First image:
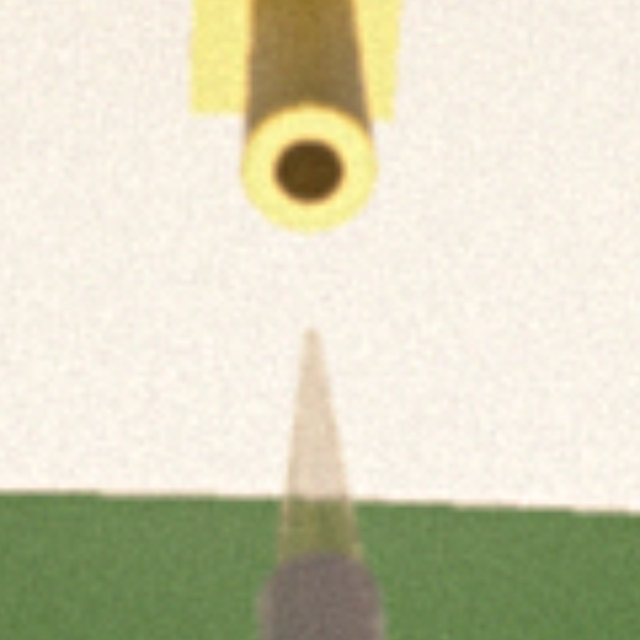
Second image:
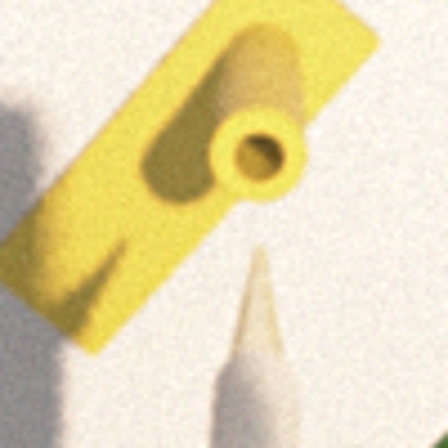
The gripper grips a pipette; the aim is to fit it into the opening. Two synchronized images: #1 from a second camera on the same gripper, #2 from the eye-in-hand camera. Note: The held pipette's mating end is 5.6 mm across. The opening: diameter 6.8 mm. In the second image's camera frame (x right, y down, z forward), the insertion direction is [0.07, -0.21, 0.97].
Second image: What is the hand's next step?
It's lined up and straight, so slide it straight in.
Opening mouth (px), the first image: (309, 171)
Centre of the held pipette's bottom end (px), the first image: (311, 334)
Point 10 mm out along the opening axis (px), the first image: (310, 211)
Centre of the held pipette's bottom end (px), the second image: (259, 247)
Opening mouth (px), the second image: (259, 157)
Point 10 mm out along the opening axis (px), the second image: (258, 180)
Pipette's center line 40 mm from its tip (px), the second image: (255, 406)
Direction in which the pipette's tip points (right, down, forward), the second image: [0.07, -0.21, 0.97]
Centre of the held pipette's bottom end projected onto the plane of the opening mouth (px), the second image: (262, 157)
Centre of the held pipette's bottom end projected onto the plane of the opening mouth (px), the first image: (305, 173)
